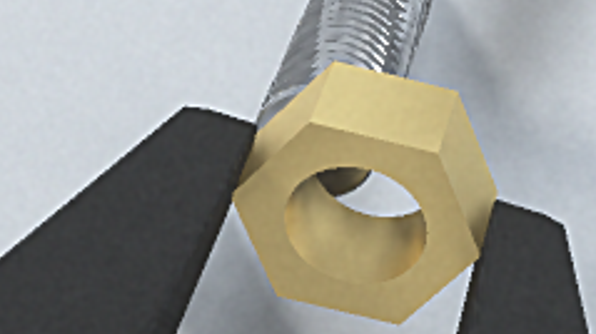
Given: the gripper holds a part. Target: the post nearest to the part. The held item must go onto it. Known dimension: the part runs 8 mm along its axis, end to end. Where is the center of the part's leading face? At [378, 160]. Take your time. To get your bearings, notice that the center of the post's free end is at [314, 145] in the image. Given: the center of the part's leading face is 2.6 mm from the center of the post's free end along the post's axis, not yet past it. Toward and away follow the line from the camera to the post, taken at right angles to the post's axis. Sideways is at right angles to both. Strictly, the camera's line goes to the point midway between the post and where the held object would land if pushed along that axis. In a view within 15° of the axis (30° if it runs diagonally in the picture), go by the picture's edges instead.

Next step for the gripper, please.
Swing the part's back end 7.5° toward the viewer, pivoting on its leading end. Shift the part 0.49 cm to the left and 0.21 cm away from the viewer. Then guide it straight on.
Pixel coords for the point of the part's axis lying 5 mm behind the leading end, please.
[365, 198]
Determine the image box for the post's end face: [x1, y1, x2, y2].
[251, 89, 377, 201]
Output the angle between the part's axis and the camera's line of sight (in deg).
36.2°
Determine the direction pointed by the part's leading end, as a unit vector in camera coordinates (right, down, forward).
[0.06, -0.52, 0.85]
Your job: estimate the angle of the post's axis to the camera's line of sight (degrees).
28.9°
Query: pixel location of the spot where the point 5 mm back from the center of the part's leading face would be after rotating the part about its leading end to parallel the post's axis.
[368, 191]
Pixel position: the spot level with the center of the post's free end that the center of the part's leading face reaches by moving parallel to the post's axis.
[384, 144]
